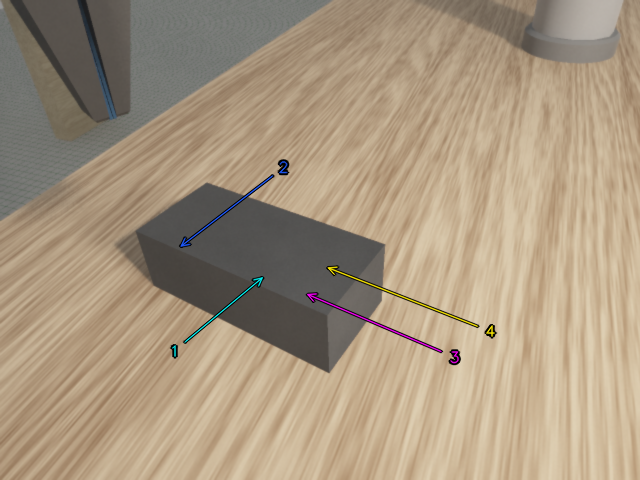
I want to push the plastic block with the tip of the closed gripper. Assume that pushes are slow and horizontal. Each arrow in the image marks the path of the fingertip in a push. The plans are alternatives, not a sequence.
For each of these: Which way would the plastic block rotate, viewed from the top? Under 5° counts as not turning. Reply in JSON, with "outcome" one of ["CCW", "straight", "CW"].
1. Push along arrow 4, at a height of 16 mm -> {"outcome": "CCW"}
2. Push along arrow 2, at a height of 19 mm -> {"outcome": "CCW"}
